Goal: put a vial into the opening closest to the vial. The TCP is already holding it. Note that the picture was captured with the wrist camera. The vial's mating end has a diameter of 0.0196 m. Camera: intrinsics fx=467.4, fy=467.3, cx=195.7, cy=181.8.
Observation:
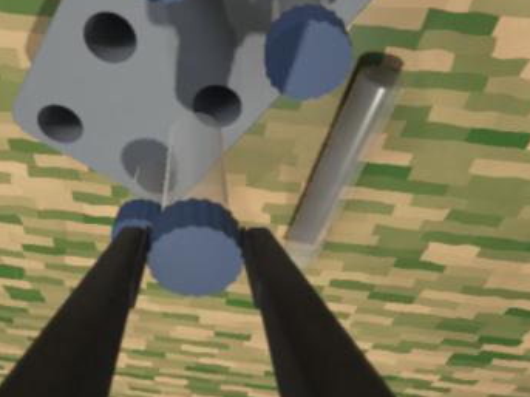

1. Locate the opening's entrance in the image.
(216, 107)
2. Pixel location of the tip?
(196, 135)
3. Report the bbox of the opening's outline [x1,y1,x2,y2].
[192, 84, 242, 127]
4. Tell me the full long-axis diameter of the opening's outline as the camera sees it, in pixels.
50 px
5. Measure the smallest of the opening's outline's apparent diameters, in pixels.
42 px
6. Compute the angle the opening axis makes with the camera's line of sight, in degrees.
33 degrees
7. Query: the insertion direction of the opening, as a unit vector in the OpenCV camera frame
[0.10, -0.66, 0.74]
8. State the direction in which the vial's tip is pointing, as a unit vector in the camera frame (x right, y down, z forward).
[0.00, -0.56, 0.83]
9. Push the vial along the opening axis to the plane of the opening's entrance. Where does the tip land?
(201, 107)
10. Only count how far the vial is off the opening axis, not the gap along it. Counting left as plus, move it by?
-6 mm
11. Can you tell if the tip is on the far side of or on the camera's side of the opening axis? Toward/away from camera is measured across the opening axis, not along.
far side
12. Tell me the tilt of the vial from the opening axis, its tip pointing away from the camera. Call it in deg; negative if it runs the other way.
9
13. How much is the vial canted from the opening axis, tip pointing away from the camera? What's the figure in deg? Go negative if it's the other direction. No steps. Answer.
9
